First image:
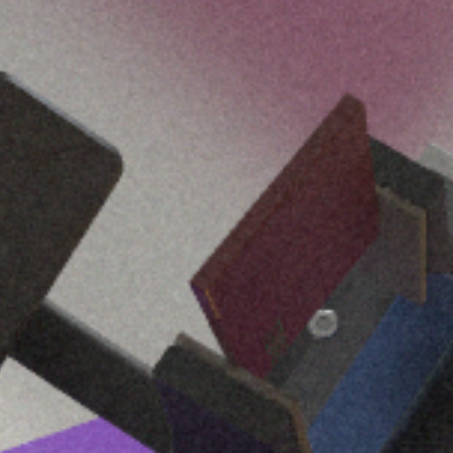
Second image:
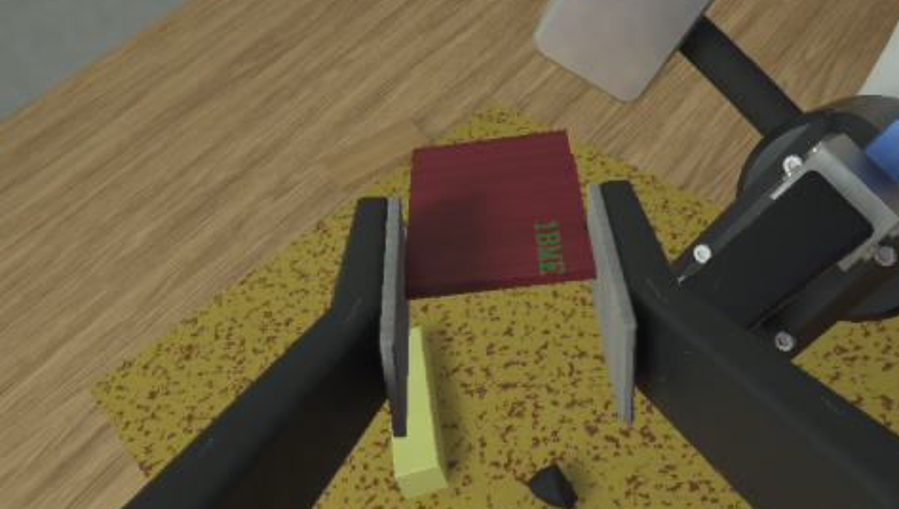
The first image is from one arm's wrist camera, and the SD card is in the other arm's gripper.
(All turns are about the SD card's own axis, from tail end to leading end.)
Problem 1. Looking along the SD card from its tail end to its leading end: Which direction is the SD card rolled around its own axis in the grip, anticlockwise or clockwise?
anticlockwise
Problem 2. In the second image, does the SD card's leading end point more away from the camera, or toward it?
away
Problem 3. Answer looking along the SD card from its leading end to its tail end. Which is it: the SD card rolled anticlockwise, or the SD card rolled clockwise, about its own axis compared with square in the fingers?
clockwise
